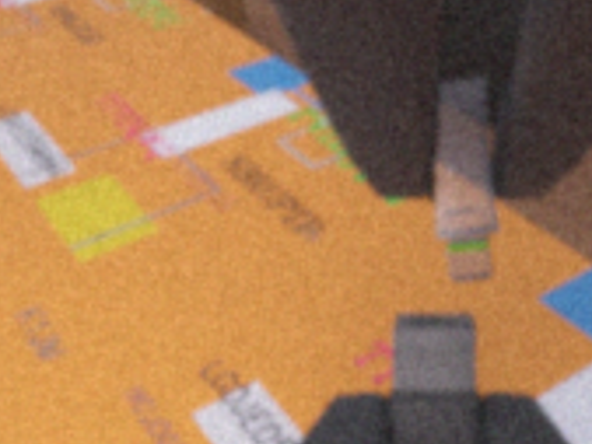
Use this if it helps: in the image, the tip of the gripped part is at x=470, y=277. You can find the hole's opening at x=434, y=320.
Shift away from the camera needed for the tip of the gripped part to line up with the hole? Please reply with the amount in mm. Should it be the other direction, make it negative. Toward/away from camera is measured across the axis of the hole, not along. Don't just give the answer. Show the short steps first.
Leading end at x=470, y=277, hole at x=434, y=320
Gap along the axis ≈ 3.0 mm
Pushed straight in, it lands at x=470, y=298
Its miss has a component of 21.7 px farther from the camera
Scale that way ≈ 1.66 px/mm
Offset = 21.7 / 1.66 = 13.1 mm
Answer: -13.1
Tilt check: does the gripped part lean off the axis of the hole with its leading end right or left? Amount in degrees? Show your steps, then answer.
Leading end at x=470, y=277
20 mm back along its center line: x=457, y=138
If it were straight, that would be at x=470, y=138
The difference has a component of 13.0 px left
At about 7.04 px/mm, that's 13.0 / 7.04 = 1.8 mm
Its tail end leans asin(1.8 / 20) = 5° that way, so its leading end points right
Answer: right, 5°
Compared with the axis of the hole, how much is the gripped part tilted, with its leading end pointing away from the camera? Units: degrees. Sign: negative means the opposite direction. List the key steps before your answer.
If it were straight, the gripped part would be seen about 79° from end-on
It's seen about 79° from end-on
Its tail end leans 79 - 79 = 0°
Answer: 0
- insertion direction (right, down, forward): [0.00, 1.00, 0.03]
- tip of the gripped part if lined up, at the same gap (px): x=434, y=297
